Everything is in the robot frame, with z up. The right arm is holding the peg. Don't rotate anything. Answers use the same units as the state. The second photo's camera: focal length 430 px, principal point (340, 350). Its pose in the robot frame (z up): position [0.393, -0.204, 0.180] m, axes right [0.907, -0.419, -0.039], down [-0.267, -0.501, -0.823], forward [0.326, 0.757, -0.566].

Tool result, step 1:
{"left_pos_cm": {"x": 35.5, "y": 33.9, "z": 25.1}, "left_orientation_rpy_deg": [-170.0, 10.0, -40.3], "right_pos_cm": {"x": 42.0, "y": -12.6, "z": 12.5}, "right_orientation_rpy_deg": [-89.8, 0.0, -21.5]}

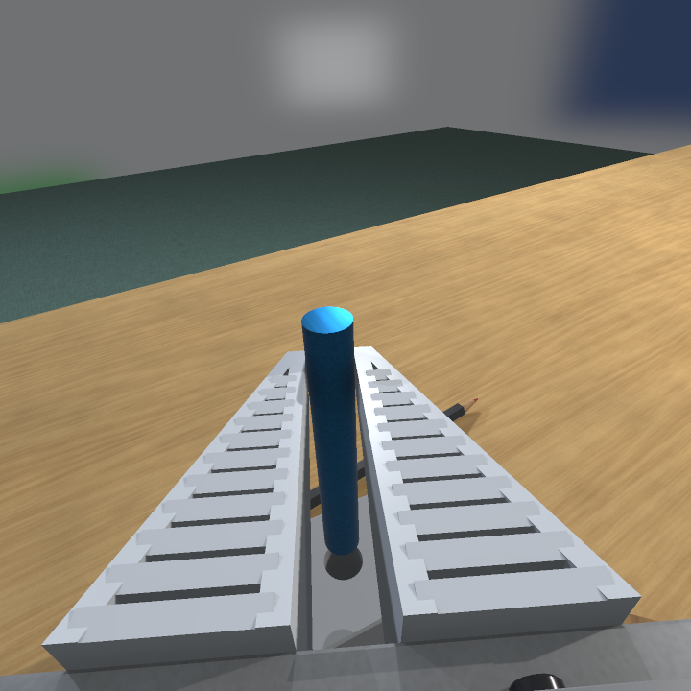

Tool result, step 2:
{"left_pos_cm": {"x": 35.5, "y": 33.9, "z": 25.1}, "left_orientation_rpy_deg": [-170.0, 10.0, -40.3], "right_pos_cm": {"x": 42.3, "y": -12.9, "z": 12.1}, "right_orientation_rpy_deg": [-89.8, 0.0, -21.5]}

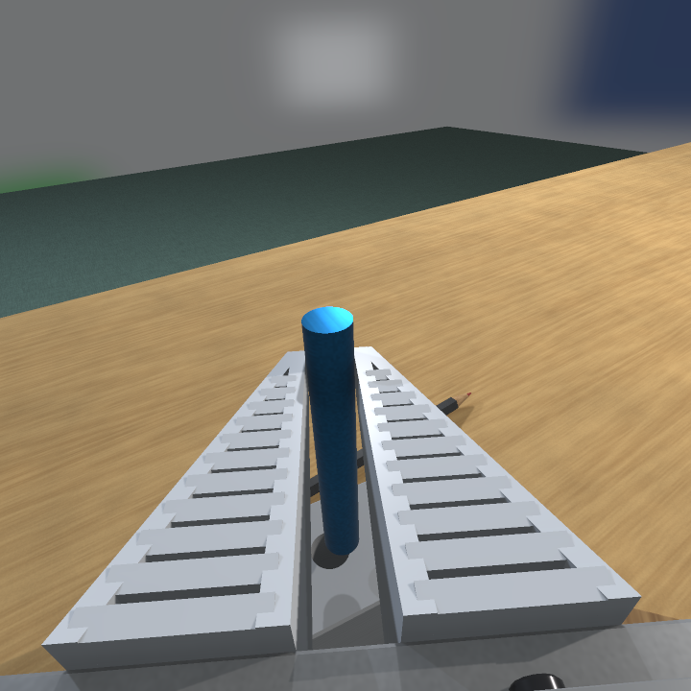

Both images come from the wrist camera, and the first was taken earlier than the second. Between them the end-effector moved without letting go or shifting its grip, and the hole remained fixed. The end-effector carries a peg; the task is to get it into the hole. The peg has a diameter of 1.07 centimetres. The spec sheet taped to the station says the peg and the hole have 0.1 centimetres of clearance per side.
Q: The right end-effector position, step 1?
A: {"x": 42.0, "y": -12.6, "z": 12.5}

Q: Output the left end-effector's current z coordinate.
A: 25.1 cm

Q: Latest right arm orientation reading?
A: [-89.8, 0.0, -21.5]

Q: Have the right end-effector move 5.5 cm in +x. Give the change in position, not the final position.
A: {"x": 5.5, "y": 0.0, "z": 0.0}
